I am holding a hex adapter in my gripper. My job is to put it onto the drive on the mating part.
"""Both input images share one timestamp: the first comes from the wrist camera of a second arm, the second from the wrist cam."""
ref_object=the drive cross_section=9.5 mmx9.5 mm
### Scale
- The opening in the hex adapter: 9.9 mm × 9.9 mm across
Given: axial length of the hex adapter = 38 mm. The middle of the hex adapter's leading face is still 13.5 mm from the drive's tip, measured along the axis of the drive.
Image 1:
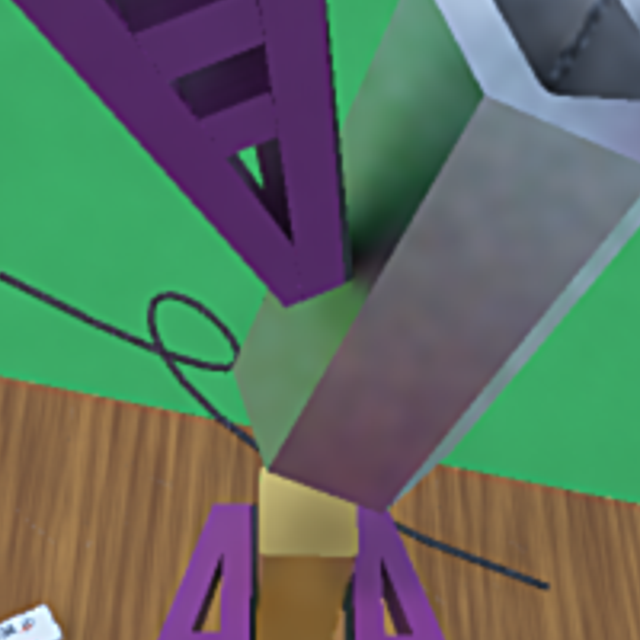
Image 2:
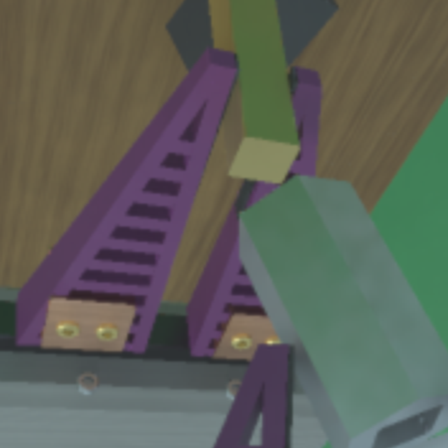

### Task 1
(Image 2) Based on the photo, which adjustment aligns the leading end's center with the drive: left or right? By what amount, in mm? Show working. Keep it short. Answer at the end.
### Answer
Leading end at (292, 218), drive at (263, 161)
Gap along the axis ≈ 13.5 mm
Pushed straight on, it lands at (282, 150)
Its miss has a component of 20.0 px right
Scale that way ≈ 6.19 px/mm
Offset = 20.0 / 6.19 = 3.2 mm
Answer: 3.2 mm left
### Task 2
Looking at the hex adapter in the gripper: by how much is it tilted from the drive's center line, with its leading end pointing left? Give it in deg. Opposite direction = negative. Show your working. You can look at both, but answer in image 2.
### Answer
Leading end at (292, 218)
30 mm back along its center line: (378, 380)
If it were straight, that would be at (319, 394)
The difference has a component of 61.1 px right
At about 7.24 px/mm, that's 61.1 / 7.24 = 8.4 mm
Its rear end leans asin(8.4 / 30) = 16° that way, so its leading end points left
Answer: 16
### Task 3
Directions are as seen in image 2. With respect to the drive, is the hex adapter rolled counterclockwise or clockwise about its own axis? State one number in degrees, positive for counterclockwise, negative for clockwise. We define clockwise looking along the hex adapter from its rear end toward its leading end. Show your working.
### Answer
Across its leading end, its midline runs from (238, 234) to (344, 202)
Matched to the drive, that would run from (240, 223) to (340, 213)
So it's rolled about 17° counterclockwise
Answer: 17
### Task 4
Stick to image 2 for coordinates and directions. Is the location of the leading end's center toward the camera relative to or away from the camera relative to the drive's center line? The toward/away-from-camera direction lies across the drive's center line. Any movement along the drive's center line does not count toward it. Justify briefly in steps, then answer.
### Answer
Image 2: leading end at (292, 218), drive at (263, 161)
Image 1: leading end at (342, 412), drive at (308, 510)
Let g be the gap along the axis, d the offset away from image 2's camera, and s the offset to the right in image 2
s ≈ 3.2 mm
In image 2 it looks 9.0 mm out along the axis: 0.76 g + 0.65 d - 0.01 s = 9.0
In image 1 it looks 8.9 mm out along the axis: 0.43 g - 0.76 d + 0.49 s = 8.9
Solving: g = 13.6 mm, d = -2.0 mm
Answer: toward
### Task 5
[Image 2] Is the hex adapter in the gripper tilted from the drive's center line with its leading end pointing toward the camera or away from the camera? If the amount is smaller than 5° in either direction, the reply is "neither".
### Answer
neither
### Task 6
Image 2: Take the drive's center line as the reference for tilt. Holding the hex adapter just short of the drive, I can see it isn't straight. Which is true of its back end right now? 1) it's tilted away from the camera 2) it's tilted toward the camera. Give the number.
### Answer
1
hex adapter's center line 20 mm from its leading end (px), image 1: (442, 256)
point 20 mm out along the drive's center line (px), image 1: (324, 404)
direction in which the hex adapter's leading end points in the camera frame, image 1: [-0.30, 0.49, 0.82]
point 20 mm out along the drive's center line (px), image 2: (277, 262)
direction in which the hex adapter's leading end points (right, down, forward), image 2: [-0.42, -0.82, 0.40]
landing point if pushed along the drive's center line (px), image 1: (329, 482)
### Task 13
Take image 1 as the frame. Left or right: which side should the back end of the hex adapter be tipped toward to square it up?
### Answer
Left
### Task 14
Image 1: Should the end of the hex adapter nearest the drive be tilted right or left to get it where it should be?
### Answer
right
